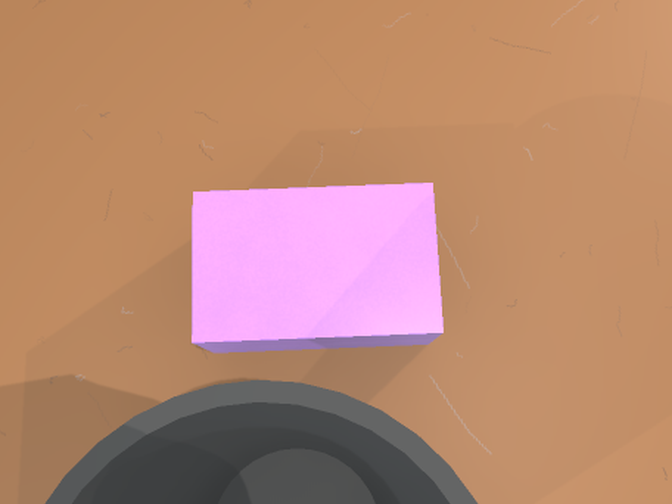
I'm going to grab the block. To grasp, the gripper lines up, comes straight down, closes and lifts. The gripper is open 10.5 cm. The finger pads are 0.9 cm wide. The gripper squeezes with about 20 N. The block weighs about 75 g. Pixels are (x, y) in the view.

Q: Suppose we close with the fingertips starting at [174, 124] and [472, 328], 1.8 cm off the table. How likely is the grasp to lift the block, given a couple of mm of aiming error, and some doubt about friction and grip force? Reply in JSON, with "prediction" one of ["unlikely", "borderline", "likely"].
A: {"prediction": "borderline"}
